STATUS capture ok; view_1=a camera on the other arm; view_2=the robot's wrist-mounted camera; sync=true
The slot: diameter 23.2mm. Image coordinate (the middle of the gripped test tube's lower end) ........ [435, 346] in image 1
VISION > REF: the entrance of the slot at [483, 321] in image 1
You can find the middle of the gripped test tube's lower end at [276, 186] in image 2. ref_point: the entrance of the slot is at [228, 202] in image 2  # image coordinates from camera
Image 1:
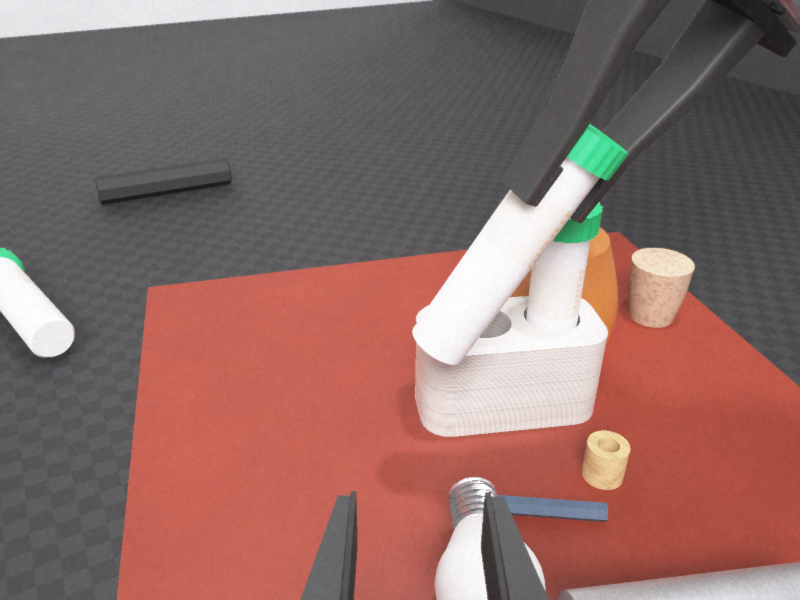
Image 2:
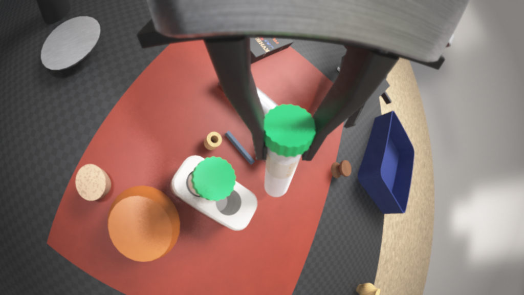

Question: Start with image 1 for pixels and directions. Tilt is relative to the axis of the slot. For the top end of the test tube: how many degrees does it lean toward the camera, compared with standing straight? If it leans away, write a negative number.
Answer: -8.0°
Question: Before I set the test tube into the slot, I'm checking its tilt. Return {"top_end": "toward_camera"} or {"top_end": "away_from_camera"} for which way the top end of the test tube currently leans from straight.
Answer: {"top_end": "away_from_camera"}
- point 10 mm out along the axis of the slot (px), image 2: [232, 202]
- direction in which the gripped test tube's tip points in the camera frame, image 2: [-0.01, 0.50, 0.86]
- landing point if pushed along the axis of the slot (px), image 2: [268, 186]
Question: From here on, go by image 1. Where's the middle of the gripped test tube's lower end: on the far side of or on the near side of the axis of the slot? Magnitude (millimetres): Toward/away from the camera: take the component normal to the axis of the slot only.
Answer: 37.6 mm to the near side
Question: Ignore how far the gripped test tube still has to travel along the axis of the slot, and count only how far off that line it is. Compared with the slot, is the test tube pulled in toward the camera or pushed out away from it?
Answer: Pulled in
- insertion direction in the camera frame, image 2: [-0.46, 0.22, 0.86]
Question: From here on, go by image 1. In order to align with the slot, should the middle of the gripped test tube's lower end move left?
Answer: no
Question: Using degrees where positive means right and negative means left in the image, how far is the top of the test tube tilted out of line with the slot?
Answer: 30.1°
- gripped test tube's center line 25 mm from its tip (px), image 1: [474, 293]
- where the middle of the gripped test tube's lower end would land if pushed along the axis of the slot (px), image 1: [434, 375]
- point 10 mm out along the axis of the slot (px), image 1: [484, 301]
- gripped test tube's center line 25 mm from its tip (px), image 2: [278, 175]
